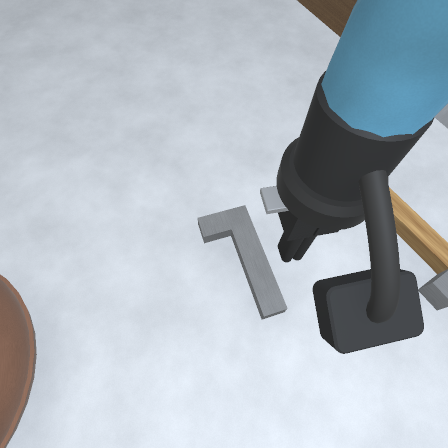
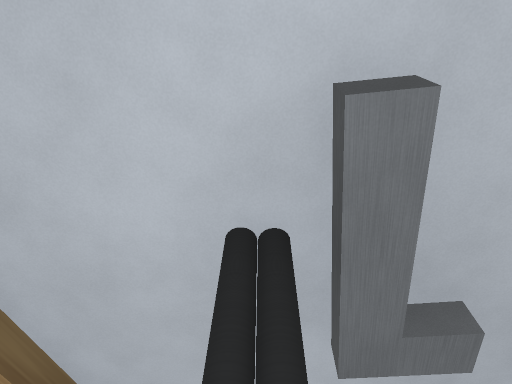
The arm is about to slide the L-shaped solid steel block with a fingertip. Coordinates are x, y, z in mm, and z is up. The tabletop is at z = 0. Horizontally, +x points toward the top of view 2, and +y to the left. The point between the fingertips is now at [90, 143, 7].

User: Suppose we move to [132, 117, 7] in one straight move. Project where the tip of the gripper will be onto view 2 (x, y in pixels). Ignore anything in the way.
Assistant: [344, 142]

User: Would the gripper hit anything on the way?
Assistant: Yes
